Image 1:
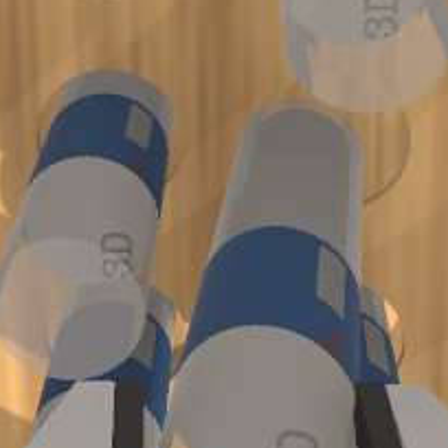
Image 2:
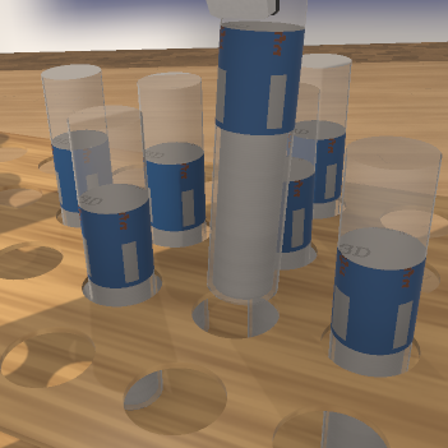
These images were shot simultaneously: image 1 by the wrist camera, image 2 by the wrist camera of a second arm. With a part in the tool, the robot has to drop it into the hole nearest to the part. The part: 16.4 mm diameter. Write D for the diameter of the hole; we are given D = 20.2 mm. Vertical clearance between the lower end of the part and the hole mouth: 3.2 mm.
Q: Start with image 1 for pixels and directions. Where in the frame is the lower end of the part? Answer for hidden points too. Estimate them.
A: [300, 153]

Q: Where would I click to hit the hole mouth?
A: [335, 141]

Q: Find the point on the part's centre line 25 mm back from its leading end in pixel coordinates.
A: [288, 238]

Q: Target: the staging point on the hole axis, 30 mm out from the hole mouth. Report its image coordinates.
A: [352, 252]

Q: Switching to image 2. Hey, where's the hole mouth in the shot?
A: [235, 311]

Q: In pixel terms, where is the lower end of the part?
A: [242, 289]

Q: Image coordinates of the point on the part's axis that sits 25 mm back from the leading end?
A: [249, 188]

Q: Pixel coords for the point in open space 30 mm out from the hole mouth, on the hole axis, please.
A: [234, 193]

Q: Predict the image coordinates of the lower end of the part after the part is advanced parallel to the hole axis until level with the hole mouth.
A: [241, 300]

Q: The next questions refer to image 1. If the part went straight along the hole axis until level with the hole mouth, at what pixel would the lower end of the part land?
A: [299, 143]

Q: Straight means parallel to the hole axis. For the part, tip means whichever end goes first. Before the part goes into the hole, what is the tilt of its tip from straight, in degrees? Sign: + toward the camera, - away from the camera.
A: -3°

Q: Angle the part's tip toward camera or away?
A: toward

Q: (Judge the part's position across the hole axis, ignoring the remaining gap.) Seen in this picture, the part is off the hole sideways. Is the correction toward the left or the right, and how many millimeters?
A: Toward the right, 5 mm

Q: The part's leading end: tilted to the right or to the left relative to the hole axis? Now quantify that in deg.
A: 5° right

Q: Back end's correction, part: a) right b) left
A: a
